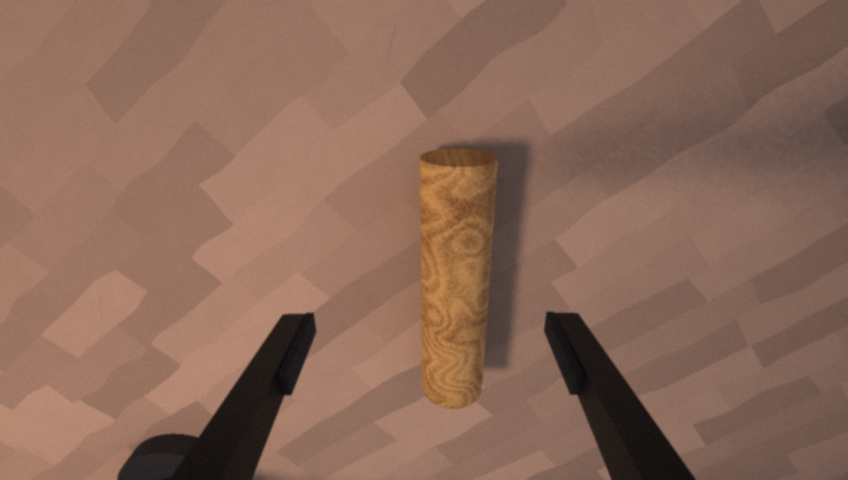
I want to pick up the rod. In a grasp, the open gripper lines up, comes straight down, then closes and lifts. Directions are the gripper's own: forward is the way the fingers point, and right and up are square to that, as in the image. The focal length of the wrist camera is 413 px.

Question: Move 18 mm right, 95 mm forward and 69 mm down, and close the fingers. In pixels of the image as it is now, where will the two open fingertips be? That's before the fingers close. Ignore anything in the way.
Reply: [403, 321] and [519, 320]

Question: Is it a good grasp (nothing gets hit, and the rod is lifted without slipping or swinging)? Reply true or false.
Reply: false

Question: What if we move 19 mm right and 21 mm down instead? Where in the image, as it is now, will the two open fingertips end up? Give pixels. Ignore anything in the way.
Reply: [386, 378] and [599, 378]

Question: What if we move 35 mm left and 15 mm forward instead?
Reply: [216, 293] and [420, 292]
